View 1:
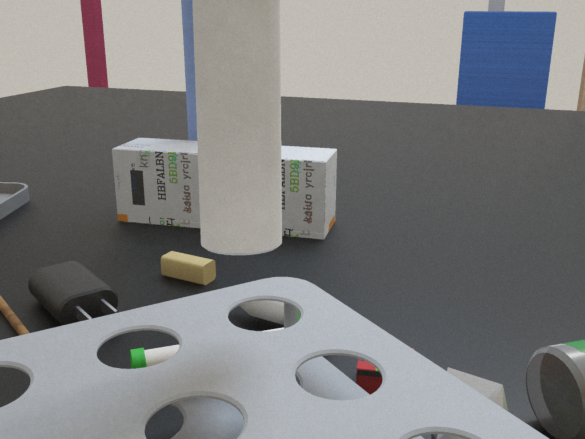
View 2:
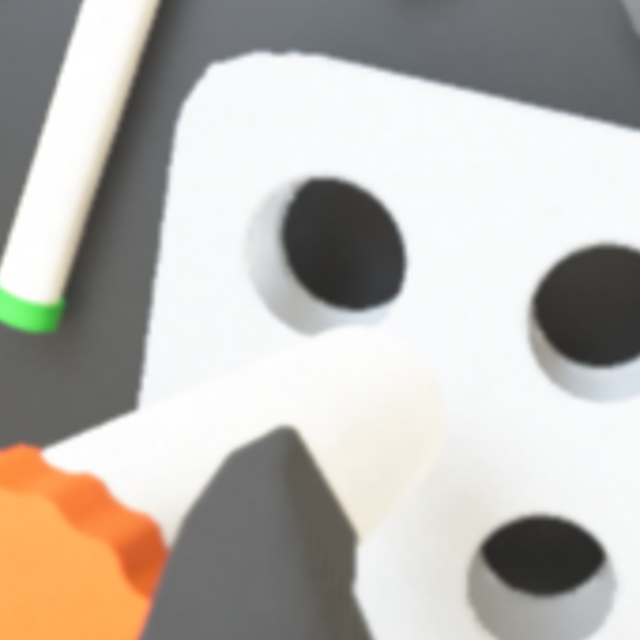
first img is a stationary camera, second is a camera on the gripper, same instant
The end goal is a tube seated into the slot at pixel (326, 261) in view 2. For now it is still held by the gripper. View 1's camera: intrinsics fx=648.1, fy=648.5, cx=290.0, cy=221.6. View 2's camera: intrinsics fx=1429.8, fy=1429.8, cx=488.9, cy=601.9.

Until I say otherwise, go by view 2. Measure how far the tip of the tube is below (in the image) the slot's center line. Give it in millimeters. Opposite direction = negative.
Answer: +17
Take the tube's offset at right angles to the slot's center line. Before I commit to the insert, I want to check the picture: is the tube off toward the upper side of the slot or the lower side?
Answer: It's off toward the lower side in the picture.
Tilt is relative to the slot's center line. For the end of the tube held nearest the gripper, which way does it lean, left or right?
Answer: left
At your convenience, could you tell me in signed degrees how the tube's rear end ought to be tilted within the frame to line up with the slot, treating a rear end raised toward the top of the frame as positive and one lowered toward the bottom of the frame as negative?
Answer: -4.1°
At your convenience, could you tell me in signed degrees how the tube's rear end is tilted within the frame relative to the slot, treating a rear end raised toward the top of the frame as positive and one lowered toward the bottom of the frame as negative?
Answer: +4.1°
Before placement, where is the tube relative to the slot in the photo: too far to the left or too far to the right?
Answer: It's too far to the right.
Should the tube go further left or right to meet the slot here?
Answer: left
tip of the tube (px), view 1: (241, 245)
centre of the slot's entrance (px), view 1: (264, 312)
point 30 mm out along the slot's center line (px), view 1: (263, 231)
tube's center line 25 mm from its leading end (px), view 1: (239, 163)
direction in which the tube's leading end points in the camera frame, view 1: [0.00, 0.98, 0.21]
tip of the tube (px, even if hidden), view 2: (361, 416)
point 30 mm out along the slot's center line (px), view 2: (291, 290)
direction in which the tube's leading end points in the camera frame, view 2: [0.14, -0.28, 0.95]
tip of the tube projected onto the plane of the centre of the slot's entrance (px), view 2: (388, 369)
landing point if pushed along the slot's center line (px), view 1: (243, 338)
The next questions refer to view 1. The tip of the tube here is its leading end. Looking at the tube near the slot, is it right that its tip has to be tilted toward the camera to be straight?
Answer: No
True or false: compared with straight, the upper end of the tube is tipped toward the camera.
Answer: False
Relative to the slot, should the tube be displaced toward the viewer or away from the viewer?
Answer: Away from the viewer
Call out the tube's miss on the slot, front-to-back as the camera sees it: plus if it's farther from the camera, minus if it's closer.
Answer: -18 mm
